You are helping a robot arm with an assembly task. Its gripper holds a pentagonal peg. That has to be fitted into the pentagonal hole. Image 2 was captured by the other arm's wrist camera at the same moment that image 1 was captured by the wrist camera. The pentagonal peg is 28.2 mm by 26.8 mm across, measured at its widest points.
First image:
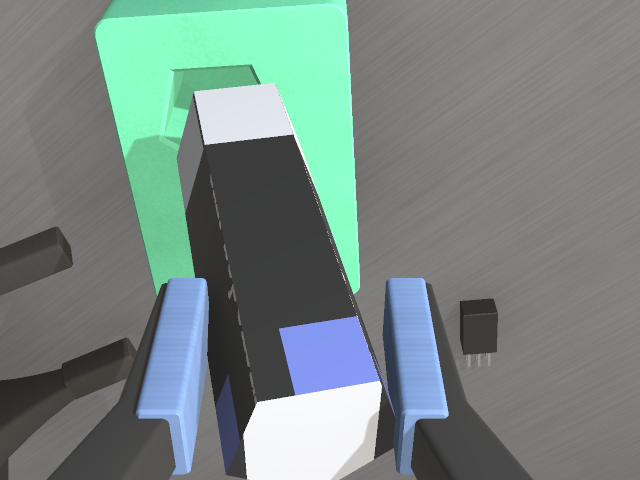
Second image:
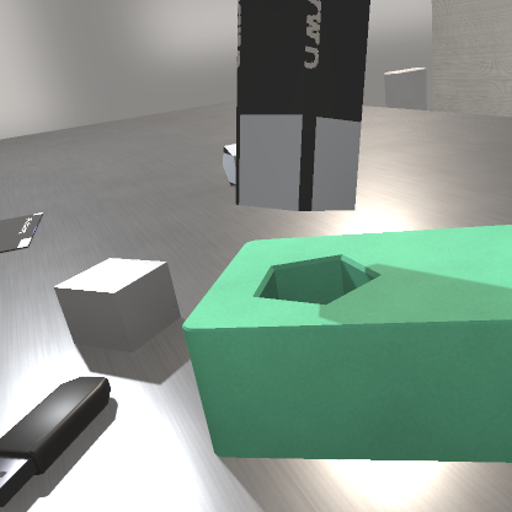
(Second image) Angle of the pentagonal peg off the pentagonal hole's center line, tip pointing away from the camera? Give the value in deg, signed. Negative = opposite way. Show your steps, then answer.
If it were straight, the pentagonal peg would be seen about 75° from end-on
It's seen about 86° from end-on
Its back end leans 86 - 75 = 11° away from the camera, so its tip points toward the camera
Answer: -11
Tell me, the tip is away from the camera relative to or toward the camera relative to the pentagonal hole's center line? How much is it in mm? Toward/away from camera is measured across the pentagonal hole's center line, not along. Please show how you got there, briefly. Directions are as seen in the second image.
The second image: tip at (294, 205), pentagonal hole at (314, 278)
The first image: tip at (237, 133), pentagonal hole at (218, 118)
Let g be the gap along the axis, d the offset away from the second image's camera, and s the offset to the right in the second image
s ≈ -2.5 mm
In the second image it looks 18.0 mm out along the axis: 0.93 g + 0.38 d = 18.0
In the first image it looks 4.9 mm across the axis (right is positive): 0.85 d + 0.52 s = 4.9
Solving: g = 16.4 mm, d = 7.3 mm
Answer: 7.3 mm away
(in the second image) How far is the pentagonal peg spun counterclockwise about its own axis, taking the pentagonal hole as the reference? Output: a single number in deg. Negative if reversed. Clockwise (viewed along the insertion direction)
-4
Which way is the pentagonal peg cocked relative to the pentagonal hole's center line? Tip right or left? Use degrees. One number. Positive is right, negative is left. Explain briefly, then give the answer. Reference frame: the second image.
Tip at (294, 205)
30 mm back along its center line: (300, 71)
If it were straight, that would be at (276, 71)
The difference has a component of 23.5 px right
At about 4.48 px/mm, that's 23.5 / 4.48 = 5.2 mm
Its back end leans asin(5.2 / 30) = 10° that way, so its tip points left
Answer: -10
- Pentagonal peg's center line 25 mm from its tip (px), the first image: (256, 203)
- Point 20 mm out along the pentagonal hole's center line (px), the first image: (209, 159)
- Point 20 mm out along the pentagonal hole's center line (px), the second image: (304, 197)
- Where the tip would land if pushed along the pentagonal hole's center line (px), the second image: (303, 268)
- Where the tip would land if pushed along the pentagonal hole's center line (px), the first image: (243, 101)
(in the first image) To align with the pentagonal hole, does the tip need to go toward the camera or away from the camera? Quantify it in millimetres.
5.8 mm away
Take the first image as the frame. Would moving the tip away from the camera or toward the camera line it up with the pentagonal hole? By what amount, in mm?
5.8 mm away
